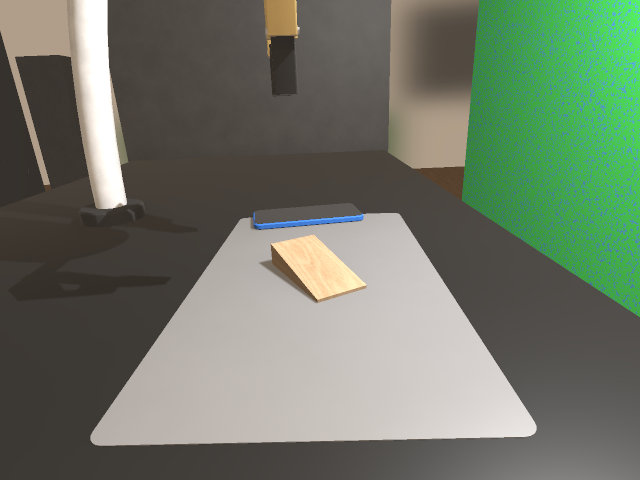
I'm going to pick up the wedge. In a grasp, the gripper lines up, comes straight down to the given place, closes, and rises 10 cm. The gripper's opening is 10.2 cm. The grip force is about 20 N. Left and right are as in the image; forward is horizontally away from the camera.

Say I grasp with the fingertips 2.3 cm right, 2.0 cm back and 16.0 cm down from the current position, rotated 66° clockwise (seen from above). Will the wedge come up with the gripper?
Yes
